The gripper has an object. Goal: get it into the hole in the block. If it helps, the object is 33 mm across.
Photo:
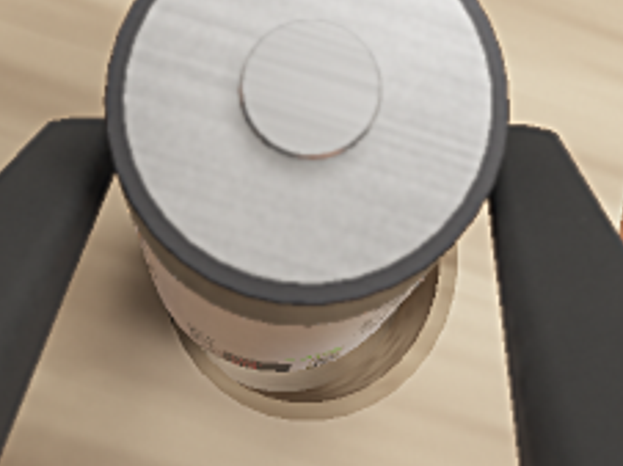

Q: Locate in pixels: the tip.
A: (282, 227)
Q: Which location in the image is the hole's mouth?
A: (314, 255)
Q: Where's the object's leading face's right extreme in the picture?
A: (414, 224)
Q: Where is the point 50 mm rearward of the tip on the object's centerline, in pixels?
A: (303, 124)
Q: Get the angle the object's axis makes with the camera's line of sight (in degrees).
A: 10.2°
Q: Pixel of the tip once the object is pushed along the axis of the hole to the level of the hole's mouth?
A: (276, 228)
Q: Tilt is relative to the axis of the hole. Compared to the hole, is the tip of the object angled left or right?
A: Right.
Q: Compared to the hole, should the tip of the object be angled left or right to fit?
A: Left.
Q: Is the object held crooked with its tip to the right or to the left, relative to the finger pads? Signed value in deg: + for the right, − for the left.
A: -6.2
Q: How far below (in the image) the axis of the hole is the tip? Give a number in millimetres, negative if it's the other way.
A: -3.3
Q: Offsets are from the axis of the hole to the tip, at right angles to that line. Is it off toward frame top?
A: Yes
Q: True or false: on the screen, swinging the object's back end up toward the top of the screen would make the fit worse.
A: True
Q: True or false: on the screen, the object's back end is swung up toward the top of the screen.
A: True
